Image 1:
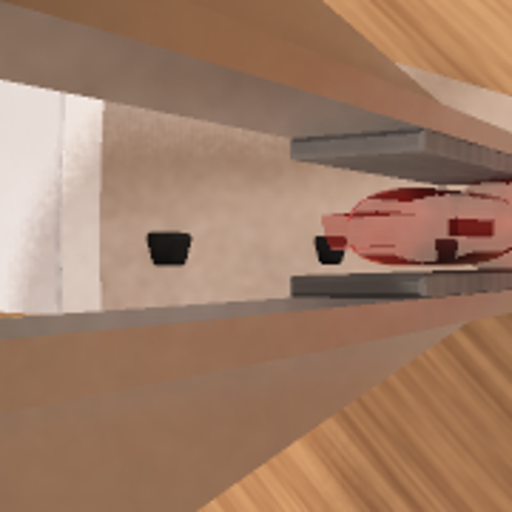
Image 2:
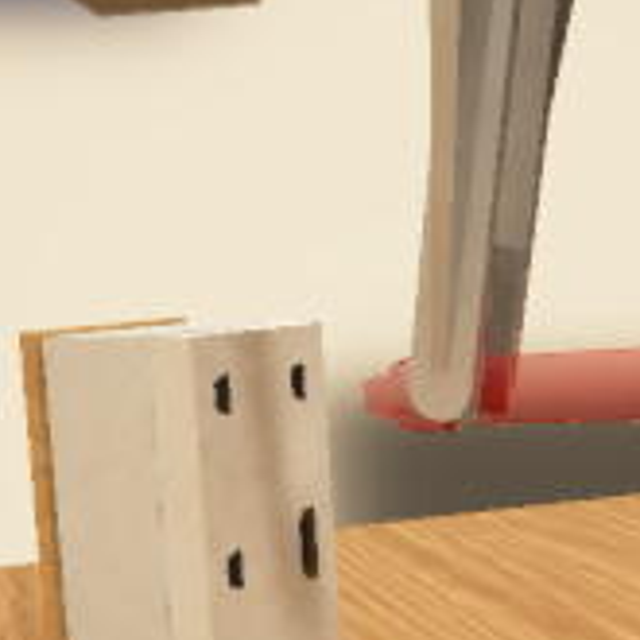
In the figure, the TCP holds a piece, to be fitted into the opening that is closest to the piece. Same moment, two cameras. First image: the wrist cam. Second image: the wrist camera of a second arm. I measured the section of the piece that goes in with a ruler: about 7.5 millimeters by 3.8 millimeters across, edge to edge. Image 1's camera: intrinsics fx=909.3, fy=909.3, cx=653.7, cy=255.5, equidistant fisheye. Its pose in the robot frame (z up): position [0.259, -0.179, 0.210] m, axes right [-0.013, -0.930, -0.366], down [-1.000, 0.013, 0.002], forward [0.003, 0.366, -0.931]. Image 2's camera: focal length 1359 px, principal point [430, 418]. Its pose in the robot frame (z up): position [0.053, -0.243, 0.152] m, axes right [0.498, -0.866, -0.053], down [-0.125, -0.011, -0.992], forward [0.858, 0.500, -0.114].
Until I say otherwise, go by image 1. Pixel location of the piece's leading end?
[342, 232]
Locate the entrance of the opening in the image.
[169, 249]
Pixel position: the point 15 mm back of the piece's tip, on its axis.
[444, 227]
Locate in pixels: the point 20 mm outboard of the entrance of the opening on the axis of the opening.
[265, 246]
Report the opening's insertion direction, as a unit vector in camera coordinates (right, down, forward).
[-0.93, 0.01, 0.37]
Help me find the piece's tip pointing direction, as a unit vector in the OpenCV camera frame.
[-0.92, 0.02, 0.40]
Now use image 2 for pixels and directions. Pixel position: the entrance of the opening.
[222, 395]
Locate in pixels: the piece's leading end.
[369, 395]
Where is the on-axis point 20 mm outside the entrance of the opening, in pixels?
[306, 395]
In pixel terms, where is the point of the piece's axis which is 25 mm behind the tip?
[490, 390]
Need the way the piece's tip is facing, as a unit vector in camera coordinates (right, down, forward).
[-0.87, 0.03, 0.50]
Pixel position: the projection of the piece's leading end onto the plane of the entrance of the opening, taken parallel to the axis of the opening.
[227, 395]
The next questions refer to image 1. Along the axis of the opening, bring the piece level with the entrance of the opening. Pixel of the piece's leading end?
[170, 239]
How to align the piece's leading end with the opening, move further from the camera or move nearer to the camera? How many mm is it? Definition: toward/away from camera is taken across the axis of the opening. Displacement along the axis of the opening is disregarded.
nearer, 0.2 mm
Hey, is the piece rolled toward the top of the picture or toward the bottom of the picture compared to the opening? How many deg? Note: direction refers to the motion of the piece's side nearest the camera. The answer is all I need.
up, 0.4 degrees
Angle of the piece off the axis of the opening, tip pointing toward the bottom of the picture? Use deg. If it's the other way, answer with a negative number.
0.4
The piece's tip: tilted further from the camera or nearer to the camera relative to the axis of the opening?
further
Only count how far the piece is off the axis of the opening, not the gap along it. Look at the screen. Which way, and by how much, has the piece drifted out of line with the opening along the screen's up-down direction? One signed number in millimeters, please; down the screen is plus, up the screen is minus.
-1.4 mm
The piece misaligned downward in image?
No
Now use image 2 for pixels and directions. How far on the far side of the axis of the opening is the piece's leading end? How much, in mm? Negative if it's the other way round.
1.4
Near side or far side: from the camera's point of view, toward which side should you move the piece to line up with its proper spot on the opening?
Near side
